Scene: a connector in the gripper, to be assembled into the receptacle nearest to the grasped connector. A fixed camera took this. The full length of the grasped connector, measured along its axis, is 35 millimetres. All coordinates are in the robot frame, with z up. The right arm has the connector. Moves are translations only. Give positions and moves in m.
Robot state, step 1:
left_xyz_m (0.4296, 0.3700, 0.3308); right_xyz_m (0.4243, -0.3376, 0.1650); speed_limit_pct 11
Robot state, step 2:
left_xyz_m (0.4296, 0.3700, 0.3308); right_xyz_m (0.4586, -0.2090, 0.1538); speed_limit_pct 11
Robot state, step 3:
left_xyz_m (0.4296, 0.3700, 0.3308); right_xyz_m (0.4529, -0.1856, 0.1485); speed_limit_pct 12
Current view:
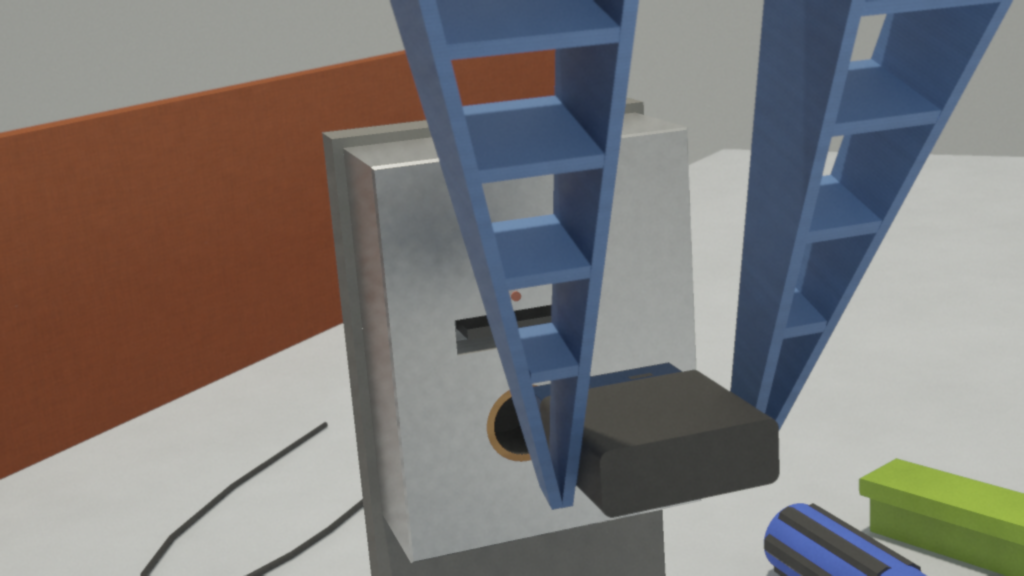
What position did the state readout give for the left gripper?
(0.4296, 0.3700, 0.3308)

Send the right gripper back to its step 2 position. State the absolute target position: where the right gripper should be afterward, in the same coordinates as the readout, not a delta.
(0.4586, -0.2090, 0.1538)
